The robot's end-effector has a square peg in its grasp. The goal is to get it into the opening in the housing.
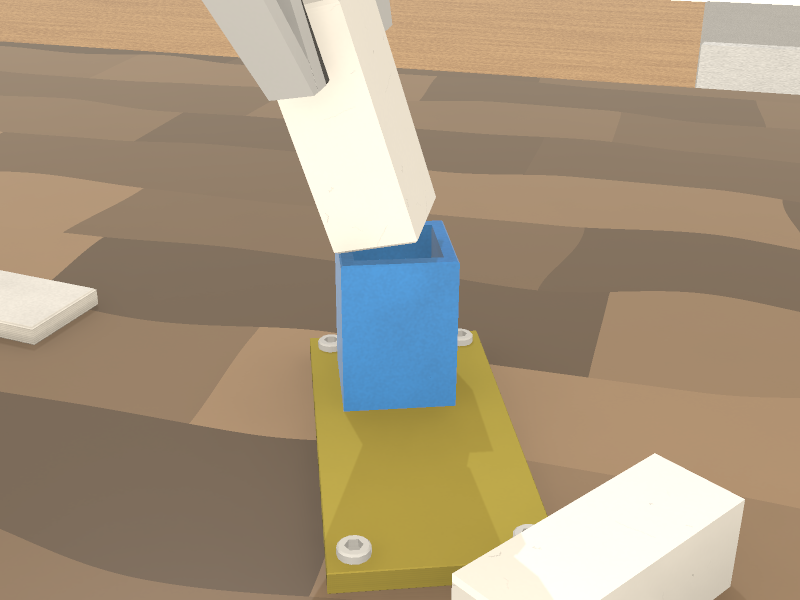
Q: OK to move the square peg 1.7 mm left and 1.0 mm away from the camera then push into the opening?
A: No. That move goes the wrong way. Tilt the square peg's top 16.8° right and 5.6° away from the camera, pivoting on its tip. Turn it 21.0° counterclockwise, as seen from its top. Shift the square peg 1.7 mm right and 1.0 mm away from the camera. Then guide it straight in.
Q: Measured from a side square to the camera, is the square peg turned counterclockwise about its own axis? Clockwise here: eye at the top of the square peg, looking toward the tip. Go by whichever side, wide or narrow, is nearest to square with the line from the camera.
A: No
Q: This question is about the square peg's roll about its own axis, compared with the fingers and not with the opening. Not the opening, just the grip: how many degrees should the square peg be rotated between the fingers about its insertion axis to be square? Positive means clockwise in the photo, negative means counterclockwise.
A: 12.1°
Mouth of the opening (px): [394, 242]
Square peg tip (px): [386, 227]
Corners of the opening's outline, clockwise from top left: [348, 227], [431, 224], [443, 257], [353, 260]
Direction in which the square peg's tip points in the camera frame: [0.28, 0.82, 0.49]
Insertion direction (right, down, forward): [0.00, 0.91, 0.42]
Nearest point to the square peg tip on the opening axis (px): [394, 225]
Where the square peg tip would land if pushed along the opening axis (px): [386, 243]
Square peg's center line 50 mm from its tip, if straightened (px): [386, 6]
